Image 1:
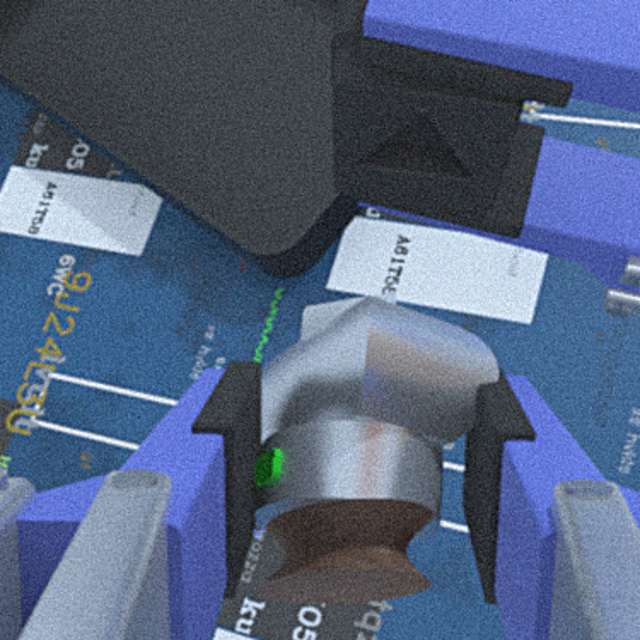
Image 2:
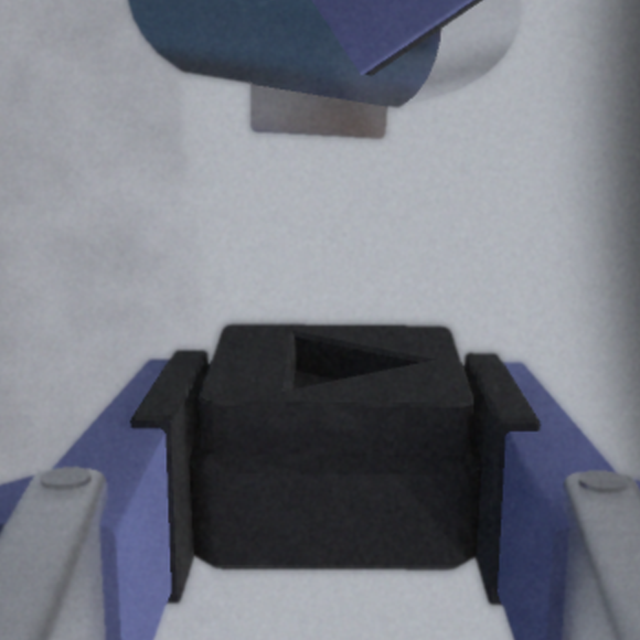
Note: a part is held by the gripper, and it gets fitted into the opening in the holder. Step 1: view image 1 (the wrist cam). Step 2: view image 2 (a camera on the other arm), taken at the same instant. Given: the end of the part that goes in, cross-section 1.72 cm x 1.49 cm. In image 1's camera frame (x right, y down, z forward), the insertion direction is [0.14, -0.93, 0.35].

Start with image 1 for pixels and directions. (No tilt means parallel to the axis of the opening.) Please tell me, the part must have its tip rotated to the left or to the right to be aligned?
To the right.
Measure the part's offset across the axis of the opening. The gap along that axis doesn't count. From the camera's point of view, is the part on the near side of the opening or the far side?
The far side.
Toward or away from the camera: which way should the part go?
Toward the camera
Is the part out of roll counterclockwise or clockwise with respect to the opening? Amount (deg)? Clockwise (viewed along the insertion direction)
clockwise, 31°
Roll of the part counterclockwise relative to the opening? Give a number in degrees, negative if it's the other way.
-31
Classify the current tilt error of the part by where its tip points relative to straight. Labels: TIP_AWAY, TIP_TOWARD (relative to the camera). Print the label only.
TIP_AWAY
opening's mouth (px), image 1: [418, 154]
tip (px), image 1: [363, 311]
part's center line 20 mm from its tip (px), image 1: [353, 424]
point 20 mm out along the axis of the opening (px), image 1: [403, 256]
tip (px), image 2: [319, 128]
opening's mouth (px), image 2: [336, 358]
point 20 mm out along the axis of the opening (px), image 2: [337, 213]
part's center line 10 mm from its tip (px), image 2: [322, 48]
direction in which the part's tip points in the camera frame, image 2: [-0.05, 0.90, 0.42]
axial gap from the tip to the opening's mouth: 0.0299 m
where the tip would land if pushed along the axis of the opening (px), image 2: [318, 345]
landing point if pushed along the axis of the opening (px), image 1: [387, 158]
